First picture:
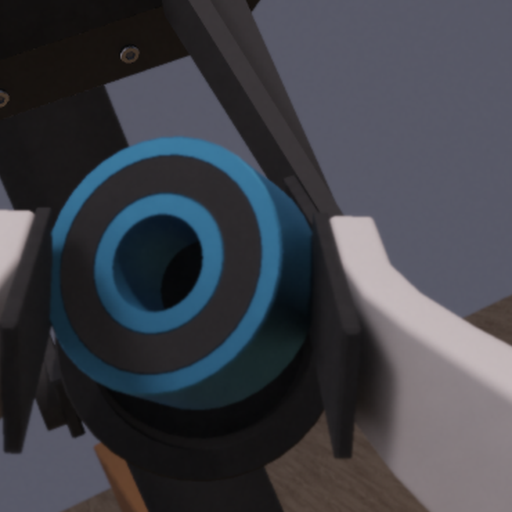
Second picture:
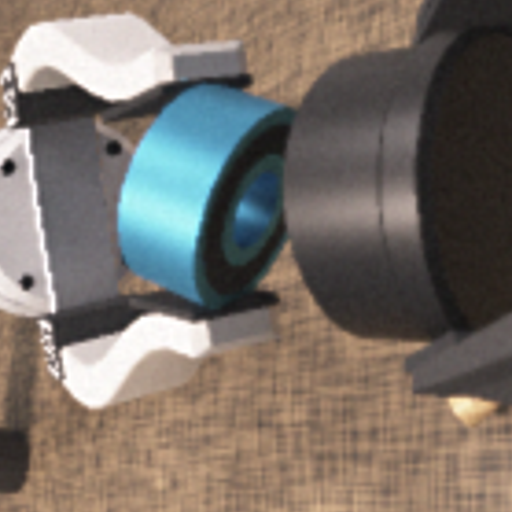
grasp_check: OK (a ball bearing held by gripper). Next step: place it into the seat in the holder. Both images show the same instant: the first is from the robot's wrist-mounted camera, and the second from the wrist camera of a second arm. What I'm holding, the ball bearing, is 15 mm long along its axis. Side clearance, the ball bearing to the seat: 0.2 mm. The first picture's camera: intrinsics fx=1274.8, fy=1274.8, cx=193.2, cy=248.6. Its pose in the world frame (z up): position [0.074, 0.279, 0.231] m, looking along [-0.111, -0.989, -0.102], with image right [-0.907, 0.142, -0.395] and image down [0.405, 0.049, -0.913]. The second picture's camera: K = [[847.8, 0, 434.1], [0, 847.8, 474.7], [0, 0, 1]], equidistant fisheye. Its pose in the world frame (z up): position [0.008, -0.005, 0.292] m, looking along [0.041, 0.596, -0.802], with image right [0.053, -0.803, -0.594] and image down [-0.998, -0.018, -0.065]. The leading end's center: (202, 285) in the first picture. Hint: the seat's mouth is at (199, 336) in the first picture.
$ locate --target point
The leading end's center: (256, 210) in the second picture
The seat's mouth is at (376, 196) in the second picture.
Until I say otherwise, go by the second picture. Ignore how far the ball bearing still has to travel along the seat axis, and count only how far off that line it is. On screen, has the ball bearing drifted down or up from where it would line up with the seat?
Down
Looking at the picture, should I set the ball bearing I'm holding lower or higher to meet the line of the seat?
higher
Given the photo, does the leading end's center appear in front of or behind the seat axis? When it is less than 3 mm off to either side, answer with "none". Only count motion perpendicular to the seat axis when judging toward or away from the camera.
In front
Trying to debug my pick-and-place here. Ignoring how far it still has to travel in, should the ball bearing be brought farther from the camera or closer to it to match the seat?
Farther
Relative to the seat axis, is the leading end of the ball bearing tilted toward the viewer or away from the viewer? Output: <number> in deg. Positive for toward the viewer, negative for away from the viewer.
-15
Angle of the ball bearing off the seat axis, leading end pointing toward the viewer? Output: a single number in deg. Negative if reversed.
-15
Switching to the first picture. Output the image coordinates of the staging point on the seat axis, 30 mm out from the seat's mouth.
(200, 346)
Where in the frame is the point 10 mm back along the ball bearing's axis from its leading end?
(172, 270)
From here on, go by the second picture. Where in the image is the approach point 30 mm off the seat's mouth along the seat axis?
(239, 207)
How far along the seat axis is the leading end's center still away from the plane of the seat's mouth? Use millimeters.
18 mm
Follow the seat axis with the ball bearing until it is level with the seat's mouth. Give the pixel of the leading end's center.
(346, 203)
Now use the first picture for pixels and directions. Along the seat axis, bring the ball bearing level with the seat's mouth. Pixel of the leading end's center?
(202, 285)
